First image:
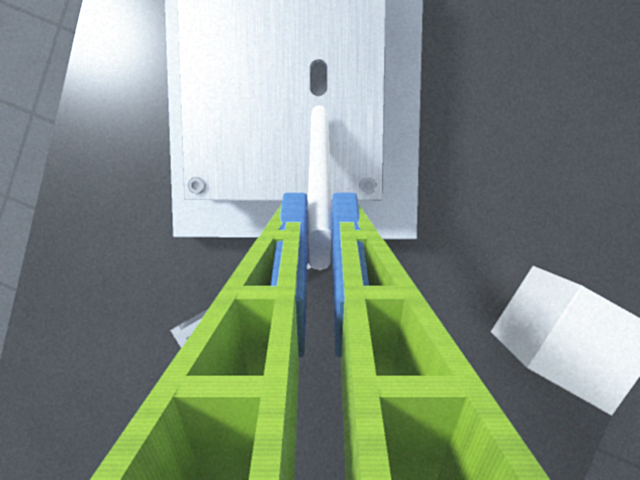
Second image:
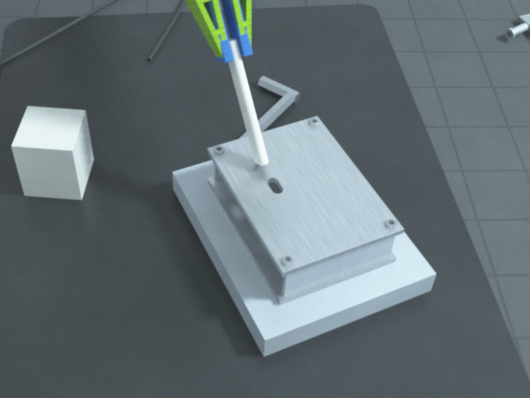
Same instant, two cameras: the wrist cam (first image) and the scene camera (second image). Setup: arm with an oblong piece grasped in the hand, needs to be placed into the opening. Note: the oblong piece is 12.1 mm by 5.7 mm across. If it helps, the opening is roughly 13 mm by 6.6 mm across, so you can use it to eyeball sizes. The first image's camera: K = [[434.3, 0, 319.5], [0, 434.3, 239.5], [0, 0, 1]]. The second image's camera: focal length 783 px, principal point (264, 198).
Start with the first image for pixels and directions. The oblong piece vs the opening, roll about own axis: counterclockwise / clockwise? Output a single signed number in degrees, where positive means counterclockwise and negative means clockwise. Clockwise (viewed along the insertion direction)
-1
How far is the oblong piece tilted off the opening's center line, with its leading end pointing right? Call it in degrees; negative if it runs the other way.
-4
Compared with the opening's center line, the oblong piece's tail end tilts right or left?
Right
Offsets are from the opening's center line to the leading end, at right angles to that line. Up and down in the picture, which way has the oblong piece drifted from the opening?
Down
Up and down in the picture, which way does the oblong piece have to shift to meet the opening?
Up
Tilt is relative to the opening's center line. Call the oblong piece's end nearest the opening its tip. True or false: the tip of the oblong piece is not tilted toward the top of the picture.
False
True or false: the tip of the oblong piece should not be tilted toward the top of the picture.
True
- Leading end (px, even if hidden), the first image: (320, 121)
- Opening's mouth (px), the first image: (318, 77)
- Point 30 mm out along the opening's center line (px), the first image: (310, 50)
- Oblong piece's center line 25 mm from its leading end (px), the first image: (320, 153)
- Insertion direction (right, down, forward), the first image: [0.07, -0.11, 0.99]
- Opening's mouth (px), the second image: (275, 185)
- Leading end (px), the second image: (261, 162)
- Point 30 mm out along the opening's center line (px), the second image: (278, 147)
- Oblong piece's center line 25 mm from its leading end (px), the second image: (251, 122)
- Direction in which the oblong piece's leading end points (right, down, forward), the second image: [0.24, 0.91, 0.34]
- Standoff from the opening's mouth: 4.0 mm
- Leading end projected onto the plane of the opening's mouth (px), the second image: (261, 167)
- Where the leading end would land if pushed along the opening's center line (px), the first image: (320, 123)
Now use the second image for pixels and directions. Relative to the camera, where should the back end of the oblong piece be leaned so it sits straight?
Toward the camera
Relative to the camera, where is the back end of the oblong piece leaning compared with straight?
Away from the camera
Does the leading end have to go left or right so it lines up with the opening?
Right
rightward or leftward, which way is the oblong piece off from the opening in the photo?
leftward
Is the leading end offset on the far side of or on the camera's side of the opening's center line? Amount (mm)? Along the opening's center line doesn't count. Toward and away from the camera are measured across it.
13.8 mm to the far side
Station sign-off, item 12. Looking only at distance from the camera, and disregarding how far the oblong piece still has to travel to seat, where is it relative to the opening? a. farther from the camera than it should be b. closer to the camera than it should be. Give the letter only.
a
